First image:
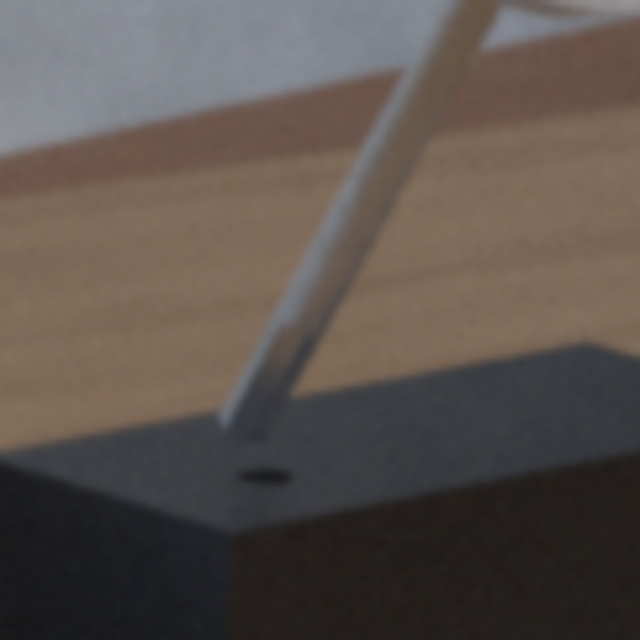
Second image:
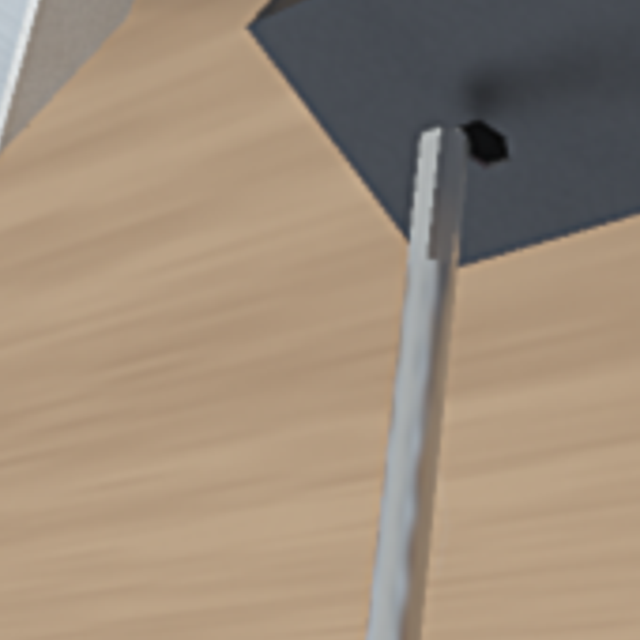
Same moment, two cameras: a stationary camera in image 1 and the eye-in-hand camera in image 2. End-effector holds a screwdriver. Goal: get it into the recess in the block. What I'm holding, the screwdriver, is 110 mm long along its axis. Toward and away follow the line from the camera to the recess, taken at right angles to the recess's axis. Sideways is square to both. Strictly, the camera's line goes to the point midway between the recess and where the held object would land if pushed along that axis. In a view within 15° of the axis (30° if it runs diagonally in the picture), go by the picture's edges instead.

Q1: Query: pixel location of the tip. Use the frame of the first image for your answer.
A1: (240, 431)
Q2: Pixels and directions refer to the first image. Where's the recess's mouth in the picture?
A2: (267, 476)
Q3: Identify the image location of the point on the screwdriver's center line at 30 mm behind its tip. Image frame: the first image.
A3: (428, 85)
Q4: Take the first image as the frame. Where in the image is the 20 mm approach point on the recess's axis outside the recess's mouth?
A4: (282, 182)
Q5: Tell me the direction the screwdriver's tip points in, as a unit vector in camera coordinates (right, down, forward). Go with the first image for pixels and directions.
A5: [-0.31, 0.75, 0.58]
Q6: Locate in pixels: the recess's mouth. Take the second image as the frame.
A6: (482, 144)
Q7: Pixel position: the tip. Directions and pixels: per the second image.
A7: (445, 136)
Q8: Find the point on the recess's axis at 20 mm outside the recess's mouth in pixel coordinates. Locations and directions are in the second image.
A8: (350, 329)
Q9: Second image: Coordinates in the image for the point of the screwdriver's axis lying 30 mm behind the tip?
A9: (402, 556)
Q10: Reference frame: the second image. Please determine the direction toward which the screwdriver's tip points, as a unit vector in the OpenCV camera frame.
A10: [0.12, -0.93, 0.35]
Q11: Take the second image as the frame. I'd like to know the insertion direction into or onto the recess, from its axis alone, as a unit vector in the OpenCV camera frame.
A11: [0.48, -0.65, 0.59]
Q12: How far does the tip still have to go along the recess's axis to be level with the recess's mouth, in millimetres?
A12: 3 mm
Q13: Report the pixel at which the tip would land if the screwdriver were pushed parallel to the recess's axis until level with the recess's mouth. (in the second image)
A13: (461, 115)
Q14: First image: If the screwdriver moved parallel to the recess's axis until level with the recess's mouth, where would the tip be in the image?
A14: (239, 467)
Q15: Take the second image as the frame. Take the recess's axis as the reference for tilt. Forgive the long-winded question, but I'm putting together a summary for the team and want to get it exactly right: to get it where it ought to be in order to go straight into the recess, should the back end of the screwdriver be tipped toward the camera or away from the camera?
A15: Toward
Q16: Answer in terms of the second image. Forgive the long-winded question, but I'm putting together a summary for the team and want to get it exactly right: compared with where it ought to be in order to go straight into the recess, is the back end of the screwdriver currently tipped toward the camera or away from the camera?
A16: Away
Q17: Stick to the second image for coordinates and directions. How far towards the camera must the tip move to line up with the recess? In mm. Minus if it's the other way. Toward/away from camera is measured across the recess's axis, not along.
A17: -1
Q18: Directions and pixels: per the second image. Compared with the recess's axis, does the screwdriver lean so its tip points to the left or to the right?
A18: Left
